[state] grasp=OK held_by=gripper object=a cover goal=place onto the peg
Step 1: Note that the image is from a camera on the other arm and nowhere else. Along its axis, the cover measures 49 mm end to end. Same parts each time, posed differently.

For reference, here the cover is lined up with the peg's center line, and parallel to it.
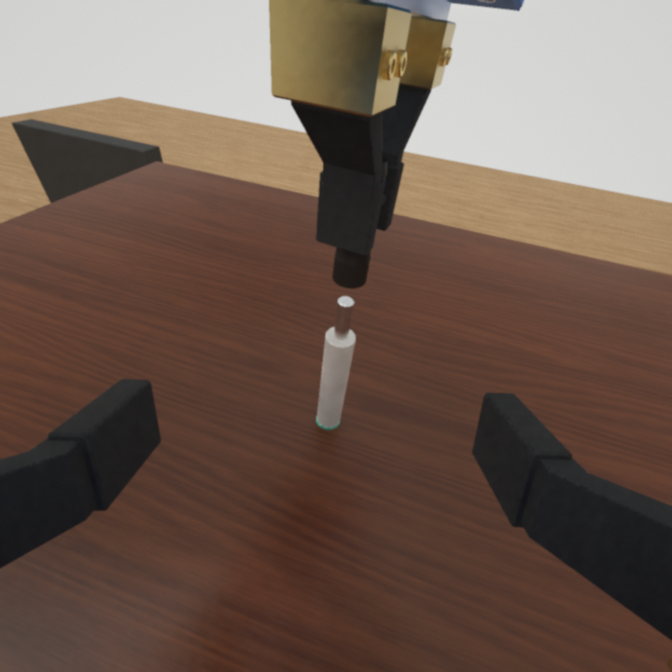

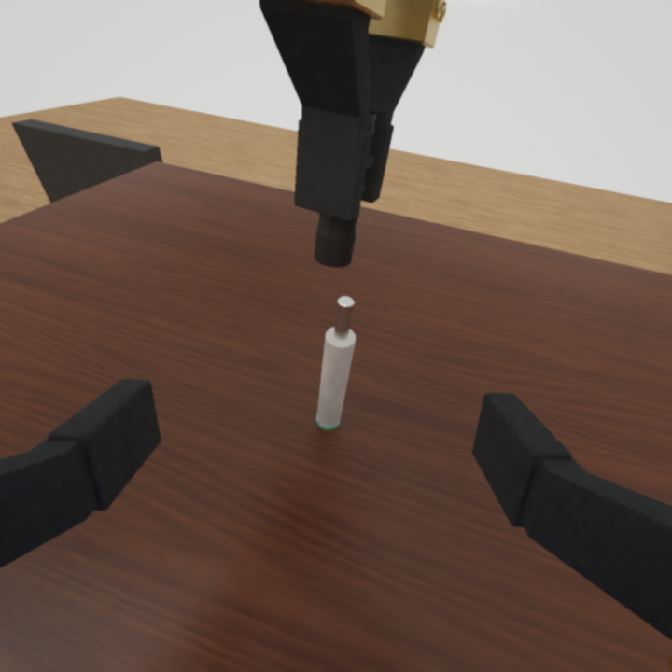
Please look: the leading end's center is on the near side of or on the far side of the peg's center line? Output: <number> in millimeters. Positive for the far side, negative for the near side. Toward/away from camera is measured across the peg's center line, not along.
-8
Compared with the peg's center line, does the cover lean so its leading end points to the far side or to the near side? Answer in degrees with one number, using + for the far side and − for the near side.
-4.4
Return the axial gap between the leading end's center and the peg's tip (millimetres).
25 mm

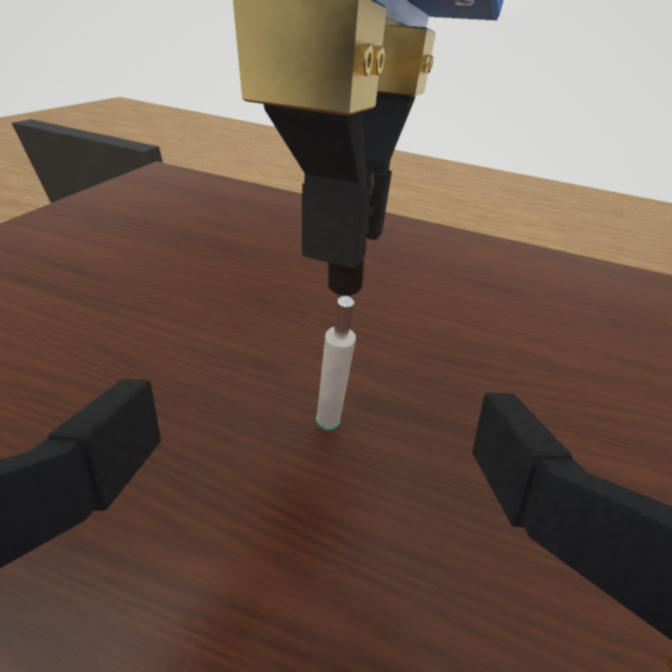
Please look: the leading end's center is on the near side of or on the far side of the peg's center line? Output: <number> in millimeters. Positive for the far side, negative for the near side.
-3
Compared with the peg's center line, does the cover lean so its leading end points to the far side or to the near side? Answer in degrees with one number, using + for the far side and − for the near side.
8.0
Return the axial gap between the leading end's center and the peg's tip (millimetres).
10 mm

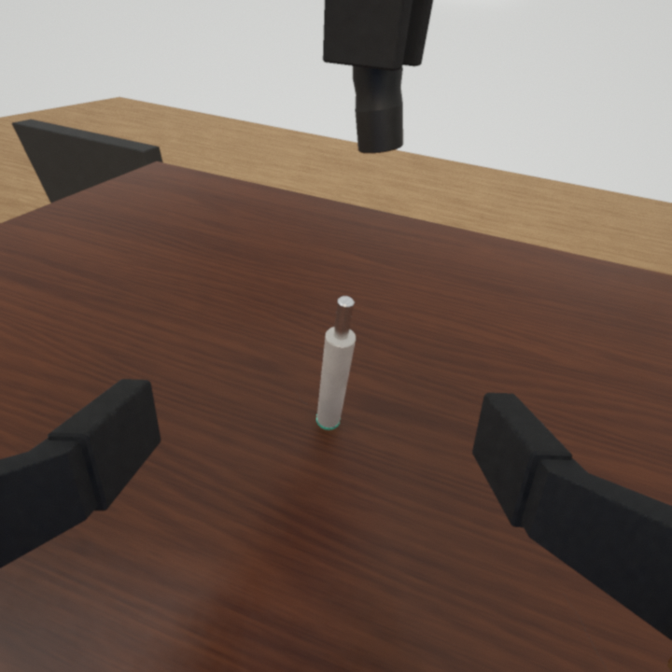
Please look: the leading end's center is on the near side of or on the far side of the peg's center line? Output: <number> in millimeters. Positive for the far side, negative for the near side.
1
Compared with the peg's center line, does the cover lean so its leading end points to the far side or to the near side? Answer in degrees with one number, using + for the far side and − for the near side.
-3.4
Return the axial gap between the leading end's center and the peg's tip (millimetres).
63 mm

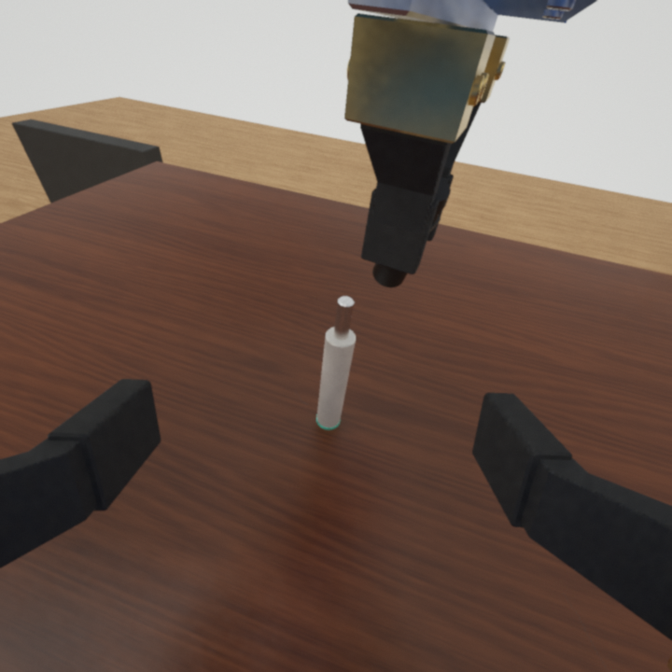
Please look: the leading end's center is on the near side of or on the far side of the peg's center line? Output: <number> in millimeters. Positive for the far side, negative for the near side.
10
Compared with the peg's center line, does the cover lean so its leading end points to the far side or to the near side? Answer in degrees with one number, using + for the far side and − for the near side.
20.1
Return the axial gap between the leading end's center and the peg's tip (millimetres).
11 mm

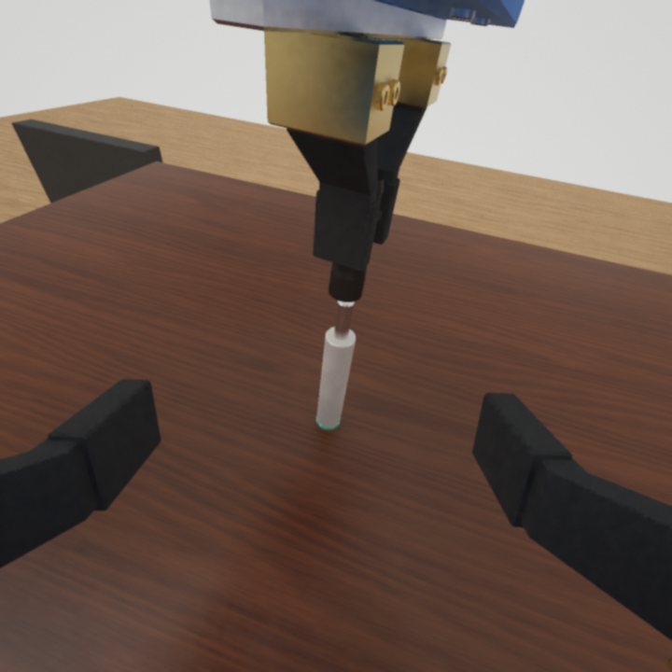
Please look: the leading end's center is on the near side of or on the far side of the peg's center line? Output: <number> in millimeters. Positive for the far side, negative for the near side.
-4
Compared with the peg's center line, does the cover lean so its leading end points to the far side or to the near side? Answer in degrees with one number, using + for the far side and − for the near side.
-2.2
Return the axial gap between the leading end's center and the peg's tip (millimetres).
7 mm

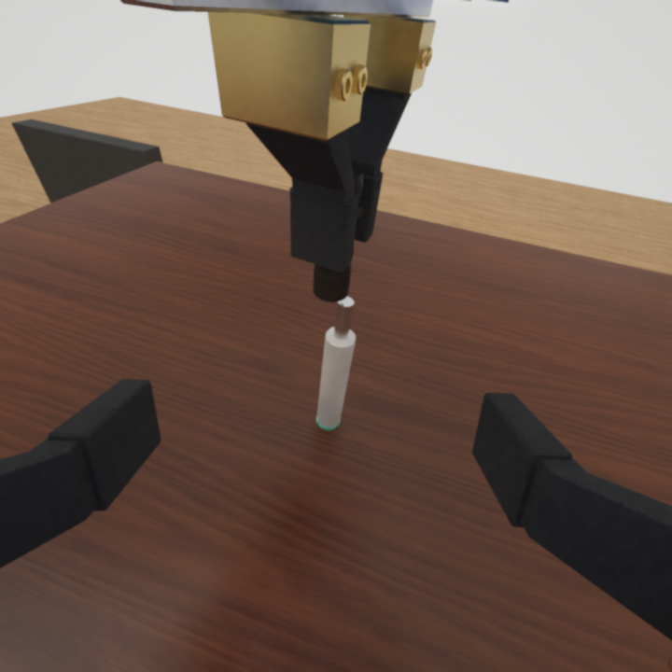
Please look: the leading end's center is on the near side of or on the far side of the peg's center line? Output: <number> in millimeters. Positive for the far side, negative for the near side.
-9
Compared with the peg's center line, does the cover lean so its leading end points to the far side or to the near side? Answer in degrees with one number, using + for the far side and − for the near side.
1.9
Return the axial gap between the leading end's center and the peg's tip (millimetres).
10 mm

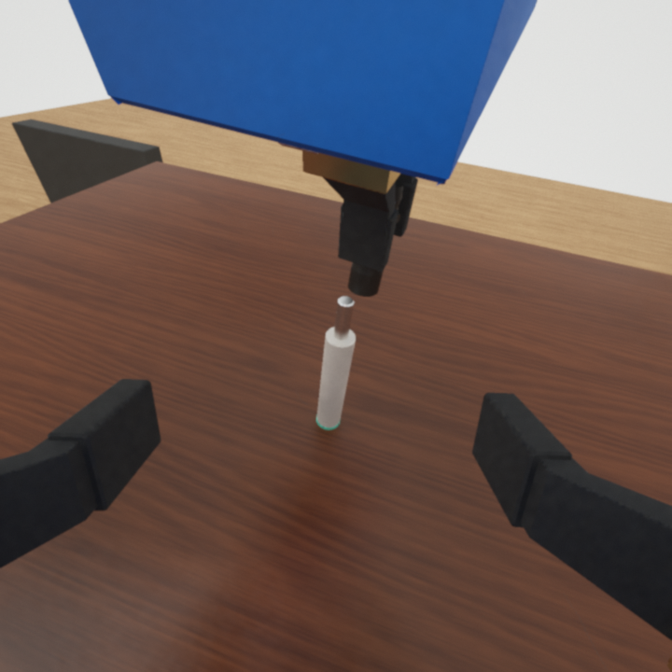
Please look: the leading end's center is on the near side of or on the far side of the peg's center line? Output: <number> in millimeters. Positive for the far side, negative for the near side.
11
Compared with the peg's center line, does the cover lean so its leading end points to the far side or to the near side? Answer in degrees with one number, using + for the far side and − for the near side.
-4.0
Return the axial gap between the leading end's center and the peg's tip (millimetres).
1 mm
